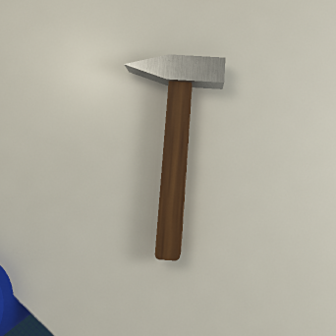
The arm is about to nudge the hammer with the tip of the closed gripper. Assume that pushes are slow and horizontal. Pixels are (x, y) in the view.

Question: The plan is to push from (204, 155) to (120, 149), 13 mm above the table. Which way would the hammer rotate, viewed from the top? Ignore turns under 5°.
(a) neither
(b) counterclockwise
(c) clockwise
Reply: c
